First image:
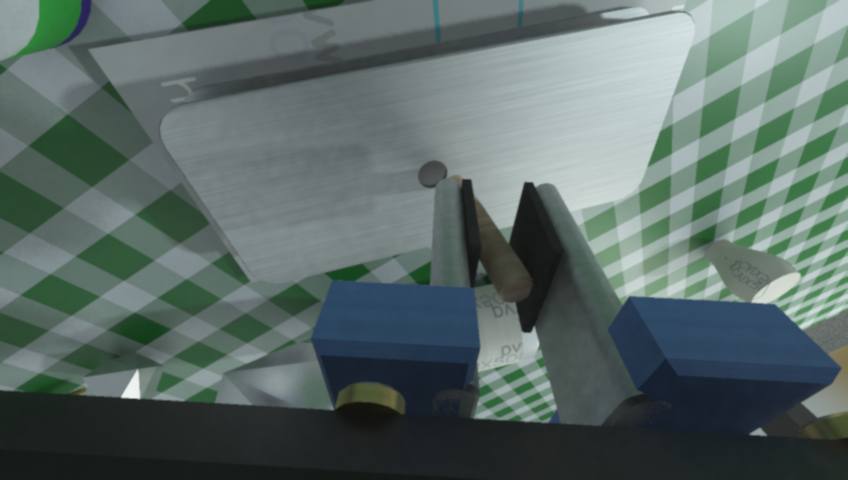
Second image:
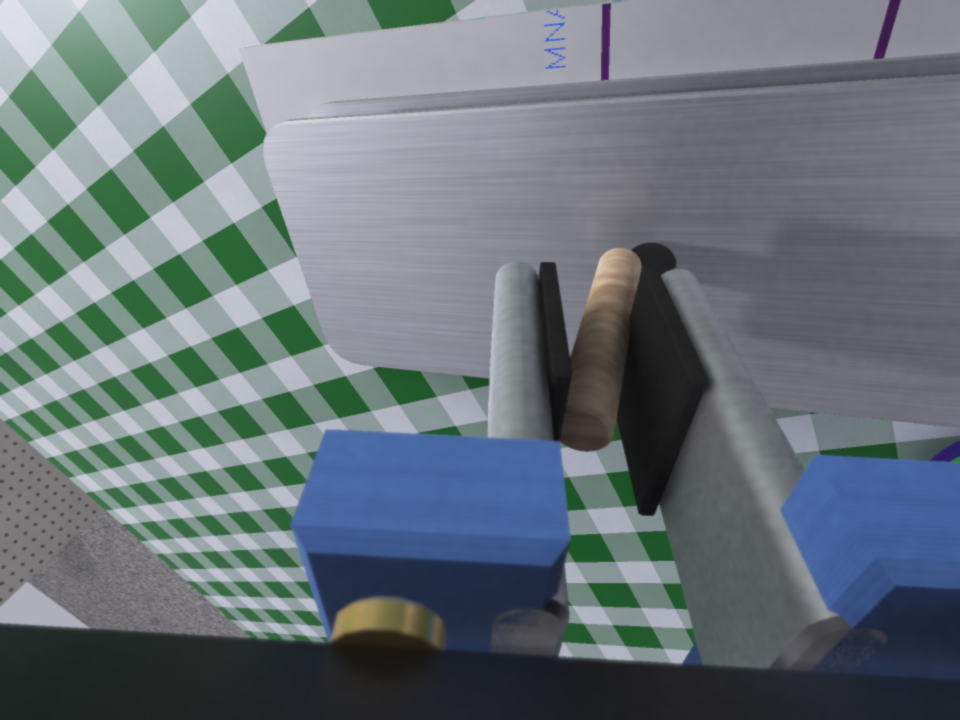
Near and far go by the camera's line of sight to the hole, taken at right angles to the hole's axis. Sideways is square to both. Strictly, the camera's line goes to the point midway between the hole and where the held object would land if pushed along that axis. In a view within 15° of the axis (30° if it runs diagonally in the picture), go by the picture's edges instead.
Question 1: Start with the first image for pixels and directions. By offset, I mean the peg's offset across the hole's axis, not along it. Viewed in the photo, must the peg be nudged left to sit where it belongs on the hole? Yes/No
Yes

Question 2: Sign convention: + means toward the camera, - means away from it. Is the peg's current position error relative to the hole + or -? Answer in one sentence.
The error is -.

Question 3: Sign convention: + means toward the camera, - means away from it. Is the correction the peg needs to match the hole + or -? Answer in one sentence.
The correction is +.
